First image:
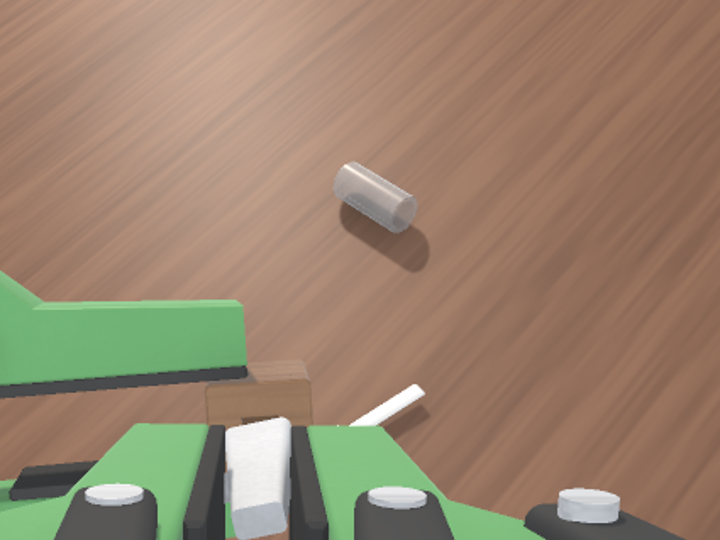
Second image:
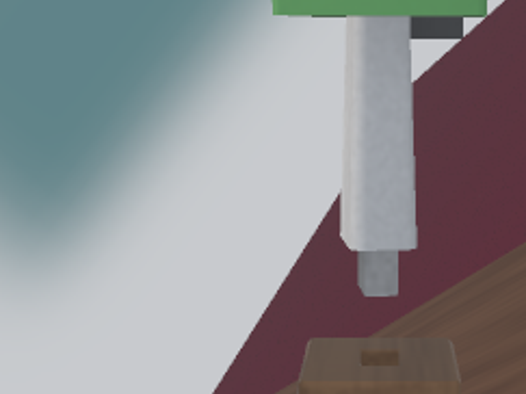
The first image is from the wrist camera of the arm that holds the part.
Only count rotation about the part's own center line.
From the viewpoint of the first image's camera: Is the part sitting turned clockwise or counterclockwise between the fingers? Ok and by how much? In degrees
13° counterclockwise
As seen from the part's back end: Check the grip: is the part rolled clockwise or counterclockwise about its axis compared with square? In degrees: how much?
13° counterclockwise
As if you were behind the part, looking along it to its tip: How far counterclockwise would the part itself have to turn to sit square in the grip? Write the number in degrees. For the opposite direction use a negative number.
-13
